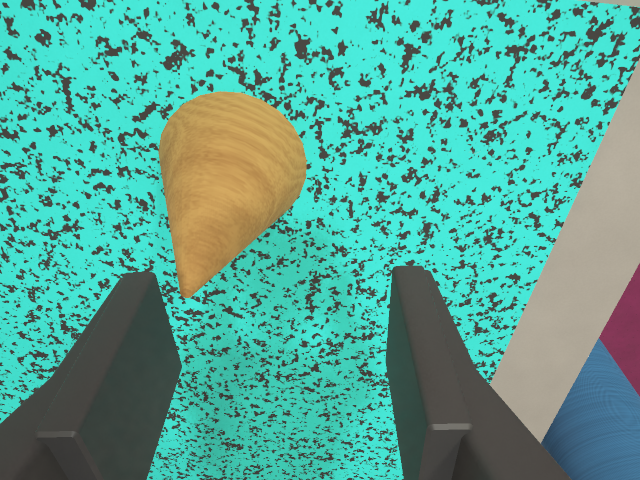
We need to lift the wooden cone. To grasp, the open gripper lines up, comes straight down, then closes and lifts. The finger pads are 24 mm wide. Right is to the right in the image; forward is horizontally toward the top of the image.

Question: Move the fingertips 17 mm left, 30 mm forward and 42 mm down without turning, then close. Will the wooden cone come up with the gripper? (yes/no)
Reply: no

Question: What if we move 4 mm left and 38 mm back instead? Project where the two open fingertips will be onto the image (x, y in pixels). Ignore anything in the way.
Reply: (184, 435) and (361, 431)

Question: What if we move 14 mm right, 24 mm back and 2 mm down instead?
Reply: (251, 388) and (439, 384)

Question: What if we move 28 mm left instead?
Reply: (32, 322) and (248, 317)

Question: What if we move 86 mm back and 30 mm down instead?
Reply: (235, 439) and (358, 437)

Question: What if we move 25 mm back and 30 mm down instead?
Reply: (213, 312) and (368, 308)

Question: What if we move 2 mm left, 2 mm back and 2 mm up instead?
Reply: (157, 337) and (377, 332)
